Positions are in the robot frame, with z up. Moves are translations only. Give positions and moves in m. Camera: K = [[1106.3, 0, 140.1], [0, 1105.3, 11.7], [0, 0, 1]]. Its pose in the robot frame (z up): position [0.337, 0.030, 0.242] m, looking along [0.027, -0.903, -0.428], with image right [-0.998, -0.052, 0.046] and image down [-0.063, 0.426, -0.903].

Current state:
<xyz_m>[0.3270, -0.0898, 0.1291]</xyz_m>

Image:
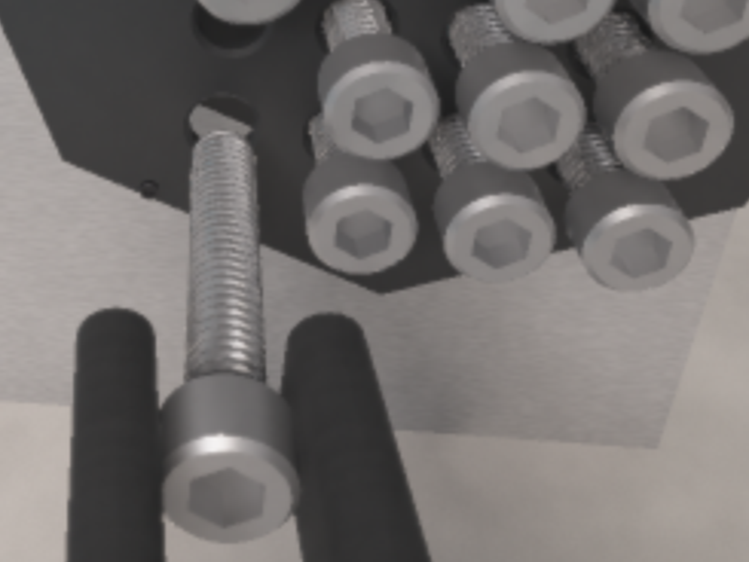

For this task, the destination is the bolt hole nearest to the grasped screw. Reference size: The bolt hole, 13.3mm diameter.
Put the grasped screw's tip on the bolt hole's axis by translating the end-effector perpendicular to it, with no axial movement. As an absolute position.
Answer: [0.3270, -0.0898, 0.1294]
